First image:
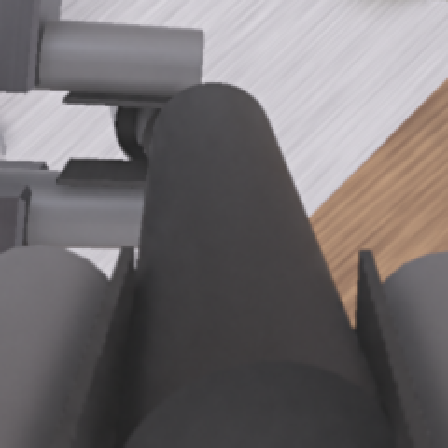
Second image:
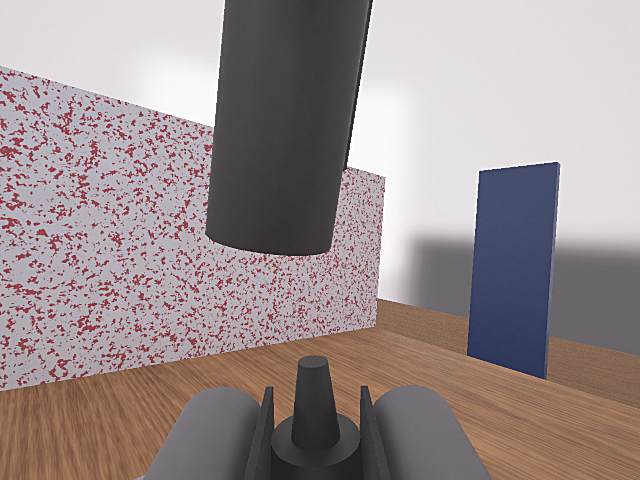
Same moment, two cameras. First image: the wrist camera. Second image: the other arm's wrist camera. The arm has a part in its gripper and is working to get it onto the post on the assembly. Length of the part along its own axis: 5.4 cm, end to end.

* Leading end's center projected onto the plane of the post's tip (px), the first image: [193, 118]
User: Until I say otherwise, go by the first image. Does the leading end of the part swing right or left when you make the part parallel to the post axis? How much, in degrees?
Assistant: Left, 8 degrees
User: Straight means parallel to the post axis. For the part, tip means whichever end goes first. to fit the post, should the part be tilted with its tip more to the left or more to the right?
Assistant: left
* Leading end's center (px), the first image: [212, 139]
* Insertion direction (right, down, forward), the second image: [0.04, 1.00, 0.05]
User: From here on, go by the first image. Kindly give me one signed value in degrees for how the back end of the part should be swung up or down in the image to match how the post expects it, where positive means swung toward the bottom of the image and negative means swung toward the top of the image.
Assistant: -10°
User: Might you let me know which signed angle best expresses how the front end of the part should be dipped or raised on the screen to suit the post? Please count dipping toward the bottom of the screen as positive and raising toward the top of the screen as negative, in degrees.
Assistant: +10°
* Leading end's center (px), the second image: [269, 240]
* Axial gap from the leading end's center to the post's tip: 17 mm
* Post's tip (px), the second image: [312, 361]
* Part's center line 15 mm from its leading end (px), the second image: [283, 129]
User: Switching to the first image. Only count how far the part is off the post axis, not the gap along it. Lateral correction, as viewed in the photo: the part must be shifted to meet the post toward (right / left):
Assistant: Left
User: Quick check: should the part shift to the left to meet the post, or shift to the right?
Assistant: It should shift to the left.
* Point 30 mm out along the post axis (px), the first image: [221, 205]
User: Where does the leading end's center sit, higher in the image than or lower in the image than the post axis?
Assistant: Higher
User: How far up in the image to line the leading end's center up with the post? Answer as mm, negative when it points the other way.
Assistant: -5
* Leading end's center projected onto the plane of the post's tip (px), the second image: [275, 359]
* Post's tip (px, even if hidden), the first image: [185, 150]
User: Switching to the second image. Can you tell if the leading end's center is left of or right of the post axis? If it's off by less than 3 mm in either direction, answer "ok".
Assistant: Left
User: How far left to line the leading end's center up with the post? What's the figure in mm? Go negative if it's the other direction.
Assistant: -5
